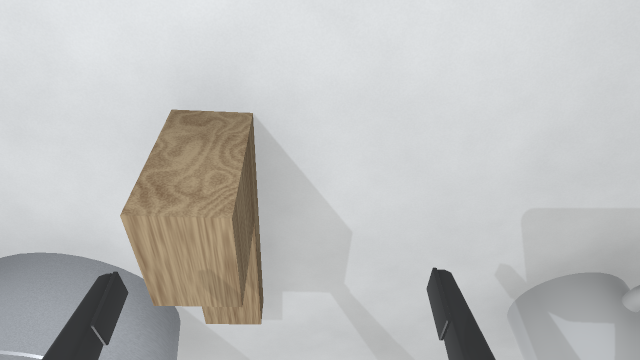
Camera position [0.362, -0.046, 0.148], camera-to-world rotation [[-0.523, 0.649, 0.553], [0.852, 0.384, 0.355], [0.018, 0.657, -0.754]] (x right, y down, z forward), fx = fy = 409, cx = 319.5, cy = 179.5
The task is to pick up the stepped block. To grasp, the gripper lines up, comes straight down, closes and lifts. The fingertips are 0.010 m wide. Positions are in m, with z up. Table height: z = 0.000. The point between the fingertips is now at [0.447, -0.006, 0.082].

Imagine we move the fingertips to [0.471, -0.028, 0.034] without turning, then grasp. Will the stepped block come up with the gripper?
Yes.

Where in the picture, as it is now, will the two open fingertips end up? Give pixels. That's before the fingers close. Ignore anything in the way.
[91, 188] and [313, 186]

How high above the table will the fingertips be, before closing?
0.034 m

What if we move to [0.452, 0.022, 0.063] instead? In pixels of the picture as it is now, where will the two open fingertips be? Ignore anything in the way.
[223, 267] and [468, 264]

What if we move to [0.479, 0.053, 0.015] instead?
[277, 235] and [447, 233]
